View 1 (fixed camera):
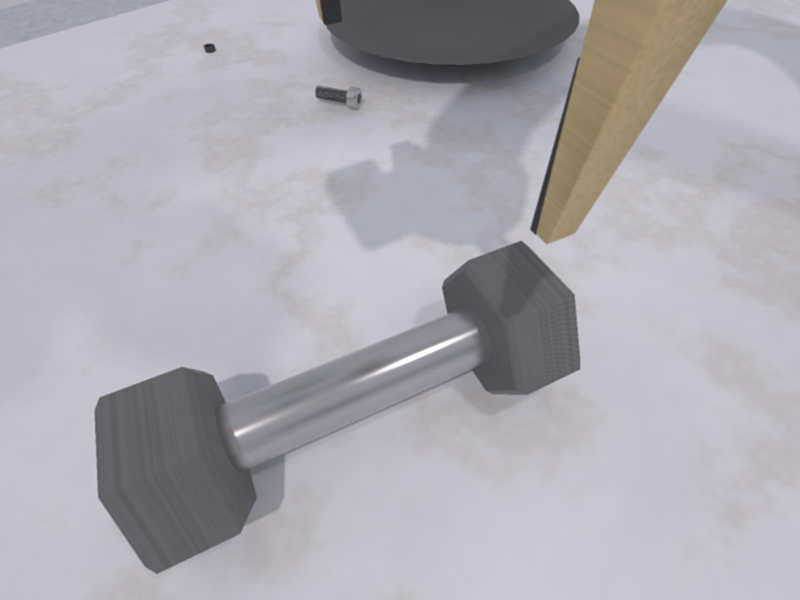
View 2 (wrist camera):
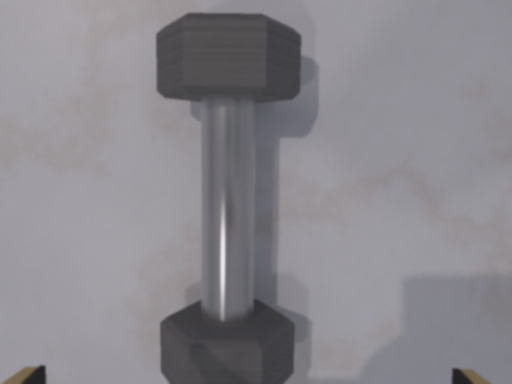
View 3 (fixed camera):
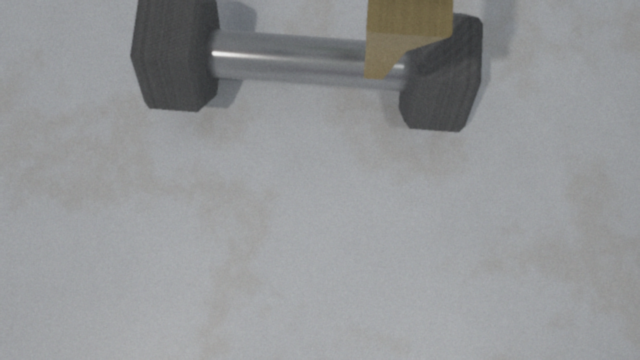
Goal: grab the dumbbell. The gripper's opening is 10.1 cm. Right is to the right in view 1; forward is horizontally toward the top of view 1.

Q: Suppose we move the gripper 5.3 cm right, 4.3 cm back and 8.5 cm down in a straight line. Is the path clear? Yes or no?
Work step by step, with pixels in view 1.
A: Path of the gripper's tip: [409, 96] to [576, 420]
Height above the table: 12.6 cm to 4.1 cm
After 9.2 cm, a finger hits the dumbbell at [475, 271].
Answer: No
